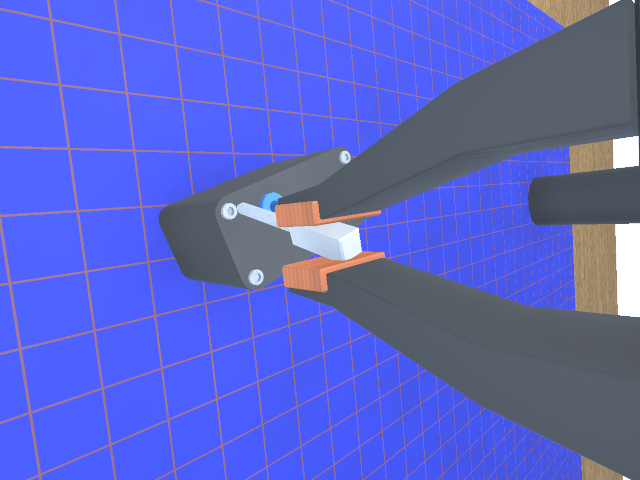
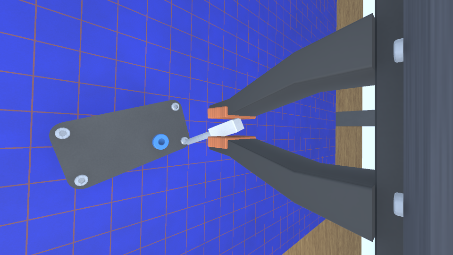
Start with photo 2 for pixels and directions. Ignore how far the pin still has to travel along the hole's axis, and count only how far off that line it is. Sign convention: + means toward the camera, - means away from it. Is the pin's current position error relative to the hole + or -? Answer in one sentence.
The error is -.
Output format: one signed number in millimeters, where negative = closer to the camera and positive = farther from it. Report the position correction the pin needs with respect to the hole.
-18
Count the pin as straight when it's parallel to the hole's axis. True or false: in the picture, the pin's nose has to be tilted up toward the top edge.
True
